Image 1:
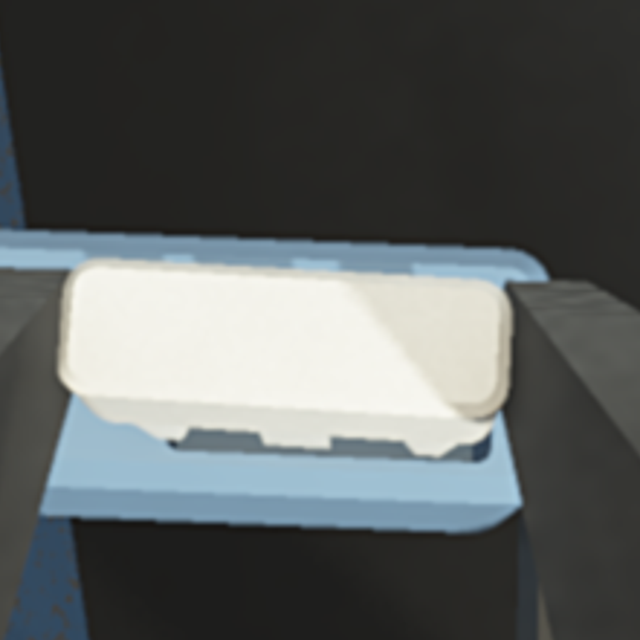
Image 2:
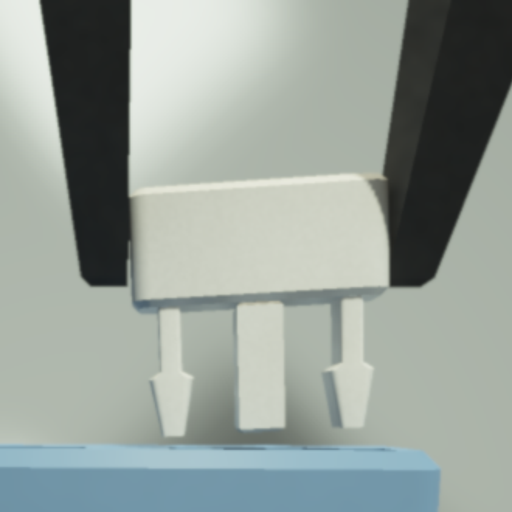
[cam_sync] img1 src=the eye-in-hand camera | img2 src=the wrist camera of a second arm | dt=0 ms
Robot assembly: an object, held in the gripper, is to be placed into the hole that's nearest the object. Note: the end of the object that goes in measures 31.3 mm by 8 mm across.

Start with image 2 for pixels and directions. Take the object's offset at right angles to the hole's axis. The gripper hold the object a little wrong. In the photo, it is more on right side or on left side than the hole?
Left side
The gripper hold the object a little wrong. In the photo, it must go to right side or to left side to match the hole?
Right side
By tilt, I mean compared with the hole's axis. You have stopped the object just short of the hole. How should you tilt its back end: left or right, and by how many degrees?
Right, 3°
